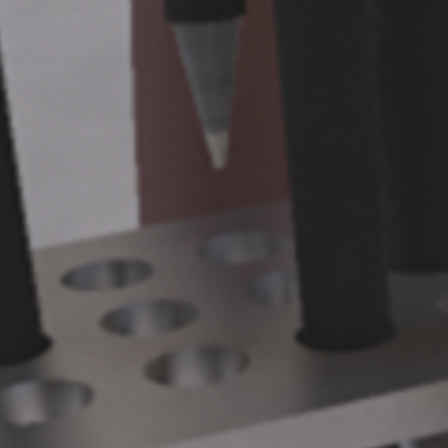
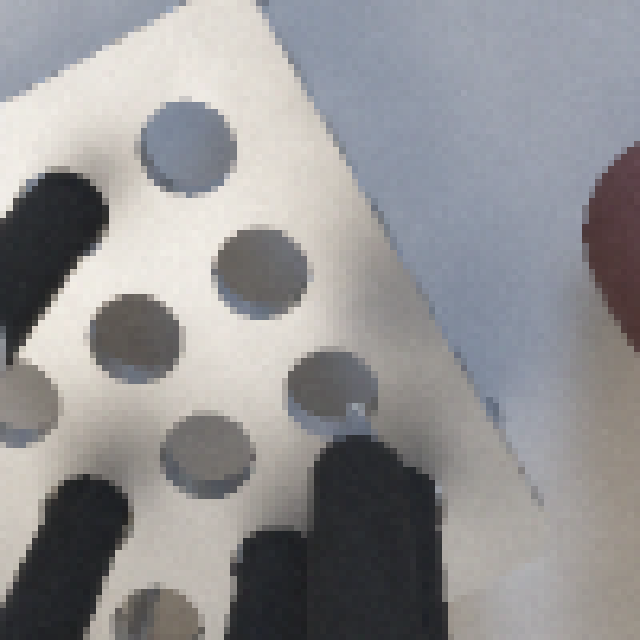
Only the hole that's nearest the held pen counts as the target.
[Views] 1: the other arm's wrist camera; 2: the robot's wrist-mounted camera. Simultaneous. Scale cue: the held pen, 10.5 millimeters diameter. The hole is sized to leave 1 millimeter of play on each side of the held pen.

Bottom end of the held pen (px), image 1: [220, 167]
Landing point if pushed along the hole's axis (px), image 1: [228, 240]
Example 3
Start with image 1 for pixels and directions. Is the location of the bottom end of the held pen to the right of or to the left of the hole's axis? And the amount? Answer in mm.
1.8 mm left
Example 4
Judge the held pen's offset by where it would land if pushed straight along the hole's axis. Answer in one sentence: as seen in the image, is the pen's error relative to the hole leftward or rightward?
Its error is leftward.
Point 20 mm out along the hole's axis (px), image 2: [325, 459]
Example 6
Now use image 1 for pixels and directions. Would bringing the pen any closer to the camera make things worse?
No
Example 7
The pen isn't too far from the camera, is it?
Yes, it is.
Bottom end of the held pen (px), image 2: [354, 406]
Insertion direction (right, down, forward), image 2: [0.00, -0.23, 0.97]
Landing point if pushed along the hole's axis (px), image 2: [355, 375]
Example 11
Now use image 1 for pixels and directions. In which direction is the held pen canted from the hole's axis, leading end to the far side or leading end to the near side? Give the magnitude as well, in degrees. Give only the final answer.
2° to the near side
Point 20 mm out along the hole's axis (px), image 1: [226, 99]
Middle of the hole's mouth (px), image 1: [242, 247]
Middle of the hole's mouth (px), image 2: [331, 393]
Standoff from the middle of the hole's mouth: 10.0 mm
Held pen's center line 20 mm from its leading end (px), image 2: [357, 479]
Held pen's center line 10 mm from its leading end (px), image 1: [213, 92]
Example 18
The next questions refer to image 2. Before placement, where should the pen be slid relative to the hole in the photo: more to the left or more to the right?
It should be slid more to the left.
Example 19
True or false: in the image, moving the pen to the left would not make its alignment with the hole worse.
True
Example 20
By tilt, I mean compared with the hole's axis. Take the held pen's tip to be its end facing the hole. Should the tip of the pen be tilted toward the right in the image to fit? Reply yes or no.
yes
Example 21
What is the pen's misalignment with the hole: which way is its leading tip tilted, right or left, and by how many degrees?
Left, 2 degrees
